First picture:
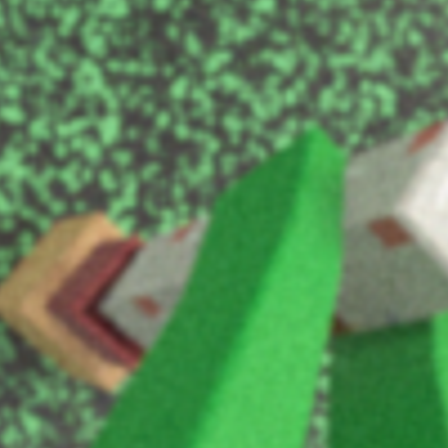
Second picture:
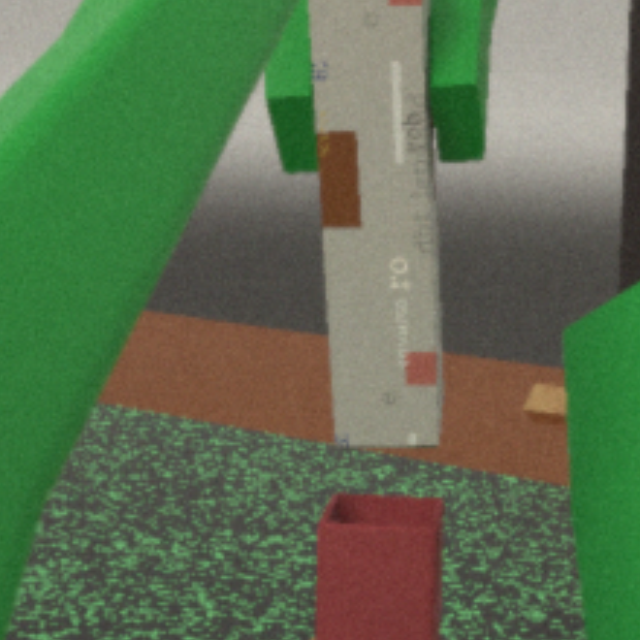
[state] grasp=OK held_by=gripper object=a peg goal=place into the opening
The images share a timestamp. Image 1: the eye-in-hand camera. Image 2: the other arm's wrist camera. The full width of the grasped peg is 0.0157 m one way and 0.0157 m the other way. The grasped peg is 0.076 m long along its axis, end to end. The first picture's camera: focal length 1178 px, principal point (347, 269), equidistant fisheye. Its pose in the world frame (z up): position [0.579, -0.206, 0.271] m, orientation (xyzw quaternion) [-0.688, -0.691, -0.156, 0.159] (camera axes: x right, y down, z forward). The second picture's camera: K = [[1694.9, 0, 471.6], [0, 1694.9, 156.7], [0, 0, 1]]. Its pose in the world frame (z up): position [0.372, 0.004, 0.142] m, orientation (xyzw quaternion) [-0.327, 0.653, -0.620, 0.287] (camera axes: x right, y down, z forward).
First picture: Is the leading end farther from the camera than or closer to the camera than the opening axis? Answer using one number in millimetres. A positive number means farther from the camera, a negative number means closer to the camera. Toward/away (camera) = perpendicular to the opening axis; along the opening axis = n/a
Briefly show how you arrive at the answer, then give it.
The first picture: leading end at (158, 303), opening at (140, 305)
The second picture: leading end at (391, 426), opening at (383, 510)
Let g be the gap along the axis, d the offset away from the first picture's camera, and s the offset downward in the first picture
s ≈ -0.6 mm
In the first picture it looks 3.0 mm out along the axis: 0.27 g + 0.96 d + 0.01 s = 3.0
In the second picture it looks 12.8 mm out along the axis: 0.96 g - 0.14 d + 0.23 s = 12.8
Solving: g = 13.4 mm, d = -0.6 mm
=> -0.6
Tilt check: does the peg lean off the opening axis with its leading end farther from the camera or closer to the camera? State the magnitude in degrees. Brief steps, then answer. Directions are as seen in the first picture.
Leading end at (158, 303)
50 mm back along its center line: (337, 249)
If it were straight, that would be at (269, 313)
The difference has a component of 67.2 px farther from the camera
At about 7.07 px/mm, that's 67.2 / 7.07 = 9.5 mm
Its back end leans asin(9.5 / 50) = 11° that way, so its leading end points closer to the camera
=> 11° closer
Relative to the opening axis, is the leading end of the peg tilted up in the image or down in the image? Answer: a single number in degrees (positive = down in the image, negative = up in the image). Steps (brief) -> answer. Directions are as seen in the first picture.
Leading end at (158, 303)
50 mm back along its center line: (337, 249)
If it were straight, that would be at (269, 313)
The difference has a component of 71.1 px up in the image
At about 7.7 px/mm, that's 71.1 / 7.7 = 9.2 mm
Its back end leans asin(9.2 / 50) = 11° that way, so its leading end points down in the image
=> +11
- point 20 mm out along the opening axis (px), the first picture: (173, 309)
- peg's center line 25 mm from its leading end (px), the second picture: (384, 279)
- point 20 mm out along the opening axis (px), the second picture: (386, 384)
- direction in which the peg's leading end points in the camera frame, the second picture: [0.03, 0.95, 0.32]
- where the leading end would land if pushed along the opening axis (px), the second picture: (388, 510)
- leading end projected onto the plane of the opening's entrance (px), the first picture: (136, 302)
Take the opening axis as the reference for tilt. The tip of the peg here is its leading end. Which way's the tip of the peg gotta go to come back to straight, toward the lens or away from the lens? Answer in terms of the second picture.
Toward
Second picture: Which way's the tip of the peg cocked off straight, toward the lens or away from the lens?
Away
